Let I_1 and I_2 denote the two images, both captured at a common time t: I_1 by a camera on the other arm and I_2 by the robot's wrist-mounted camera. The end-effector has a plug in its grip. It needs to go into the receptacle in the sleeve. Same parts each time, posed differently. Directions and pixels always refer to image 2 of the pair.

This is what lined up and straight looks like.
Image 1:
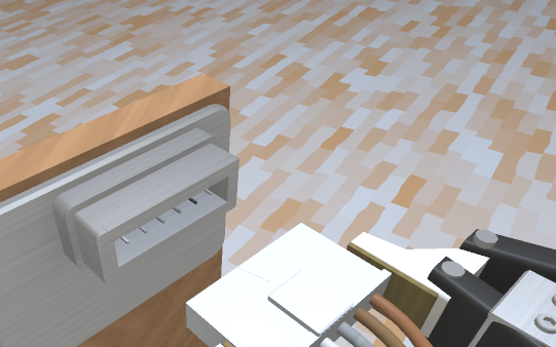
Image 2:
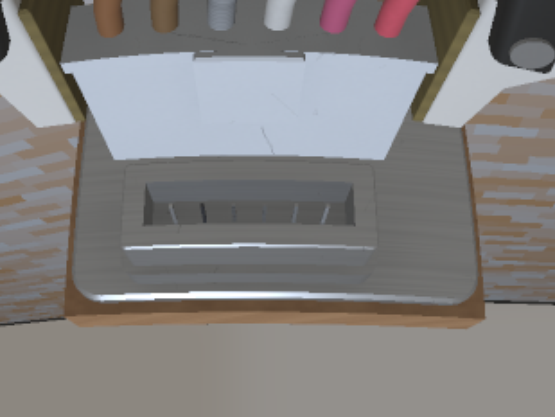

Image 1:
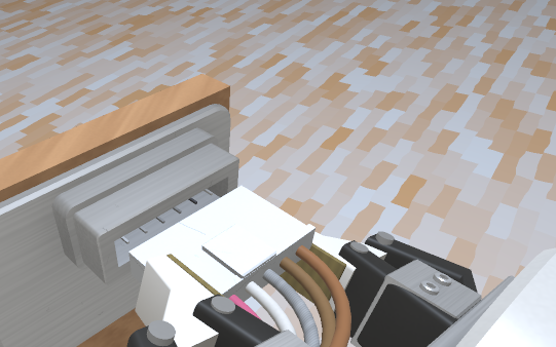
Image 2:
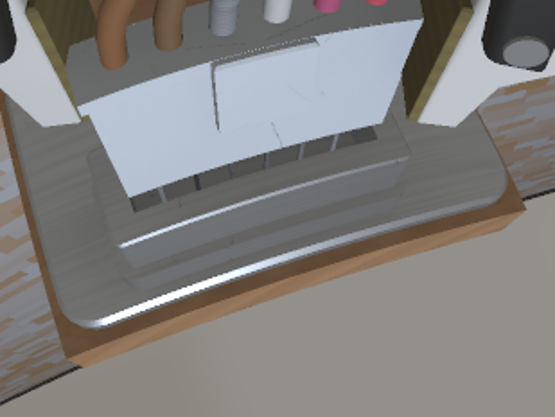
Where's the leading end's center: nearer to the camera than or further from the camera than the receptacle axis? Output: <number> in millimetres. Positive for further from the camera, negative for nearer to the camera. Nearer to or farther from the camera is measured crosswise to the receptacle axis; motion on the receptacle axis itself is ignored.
-0.3

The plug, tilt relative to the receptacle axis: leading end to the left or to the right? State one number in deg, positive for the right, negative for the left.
0.0

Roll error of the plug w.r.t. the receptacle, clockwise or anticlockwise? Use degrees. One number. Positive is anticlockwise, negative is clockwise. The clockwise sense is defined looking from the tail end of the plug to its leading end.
0.0

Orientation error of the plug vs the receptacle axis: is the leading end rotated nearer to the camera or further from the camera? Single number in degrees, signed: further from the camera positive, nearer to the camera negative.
-0.5
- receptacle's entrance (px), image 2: [249, 146]
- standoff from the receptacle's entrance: 4.9 mm

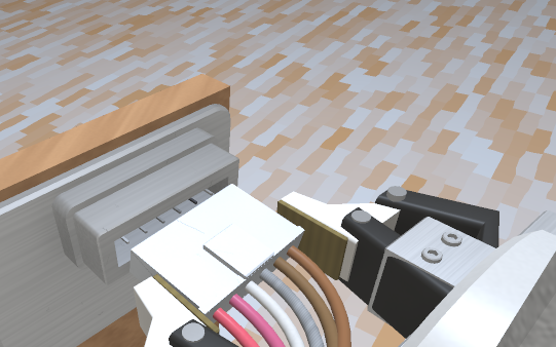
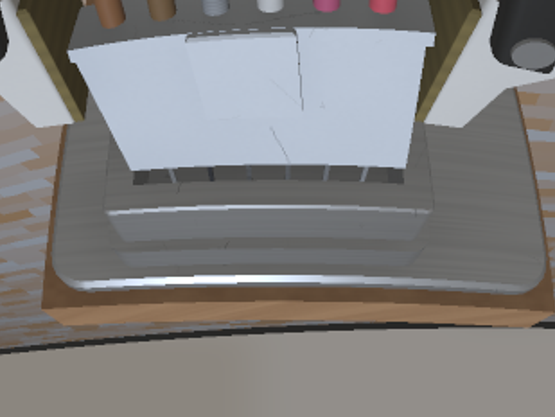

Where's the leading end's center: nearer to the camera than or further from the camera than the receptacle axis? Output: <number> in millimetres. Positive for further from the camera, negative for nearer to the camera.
+0.1

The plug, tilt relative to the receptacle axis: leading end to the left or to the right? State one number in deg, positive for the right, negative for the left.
+5.3

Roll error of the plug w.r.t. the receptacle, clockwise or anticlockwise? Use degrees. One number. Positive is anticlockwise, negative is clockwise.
-3.5

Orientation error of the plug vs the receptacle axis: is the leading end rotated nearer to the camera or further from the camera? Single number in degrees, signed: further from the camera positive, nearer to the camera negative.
-8.2
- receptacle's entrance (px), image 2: [268, 153]
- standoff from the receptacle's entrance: 2.6 mm

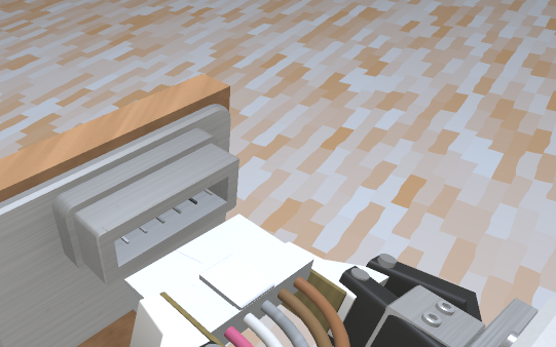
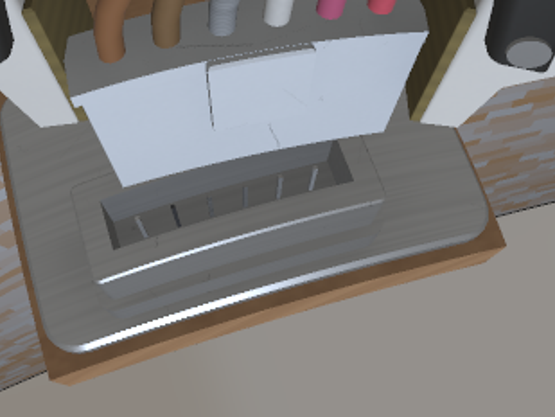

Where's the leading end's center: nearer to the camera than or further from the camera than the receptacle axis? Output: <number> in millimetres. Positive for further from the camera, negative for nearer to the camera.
+4.9

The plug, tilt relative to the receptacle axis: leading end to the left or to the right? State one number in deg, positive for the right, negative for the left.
0.0

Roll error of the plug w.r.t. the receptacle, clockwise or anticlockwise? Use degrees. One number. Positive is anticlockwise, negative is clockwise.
-2.9

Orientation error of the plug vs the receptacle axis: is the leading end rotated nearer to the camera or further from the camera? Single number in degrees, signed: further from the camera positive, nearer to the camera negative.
0.0
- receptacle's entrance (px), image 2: [226, 186]
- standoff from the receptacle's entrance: 9.1 mm

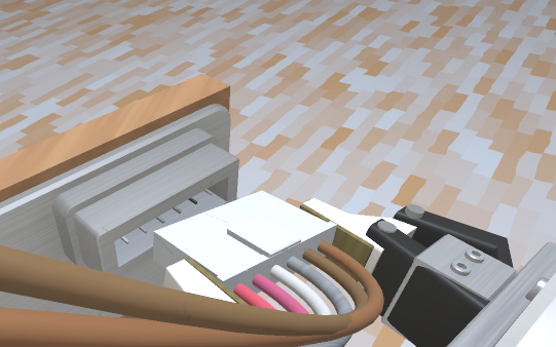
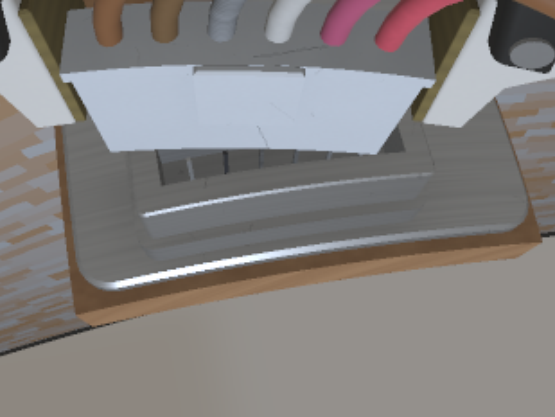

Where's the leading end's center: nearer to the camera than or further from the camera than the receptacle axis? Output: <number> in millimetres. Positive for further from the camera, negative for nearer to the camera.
-1.5

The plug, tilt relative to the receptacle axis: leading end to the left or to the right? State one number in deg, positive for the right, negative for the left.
-1.8

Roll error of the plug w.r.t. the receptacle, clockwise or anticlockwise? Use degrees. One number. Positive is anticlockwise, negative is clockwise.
-10.6

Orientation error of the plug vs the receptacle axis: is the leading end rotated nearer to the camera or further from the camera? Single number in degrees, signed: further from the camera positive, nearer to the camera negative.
+5.4
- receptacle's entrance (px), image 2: [280, 139]
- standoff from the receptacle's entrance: 7.2 mm
